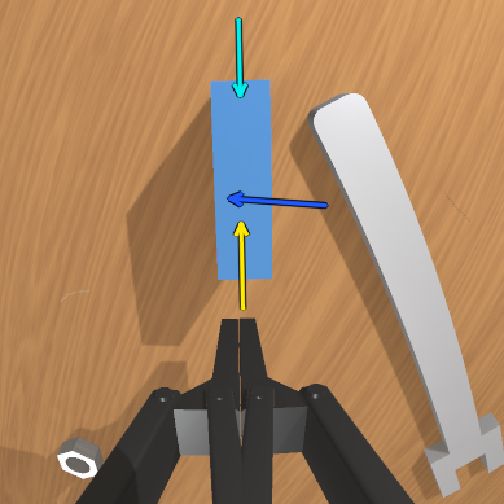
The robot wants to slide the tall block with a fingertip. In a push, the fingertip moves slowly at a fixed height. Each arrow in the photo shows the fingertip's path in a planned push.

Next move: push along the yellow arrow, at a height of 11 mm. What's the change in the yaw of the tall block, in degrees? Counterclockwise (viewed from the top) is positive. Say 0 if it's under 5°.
0
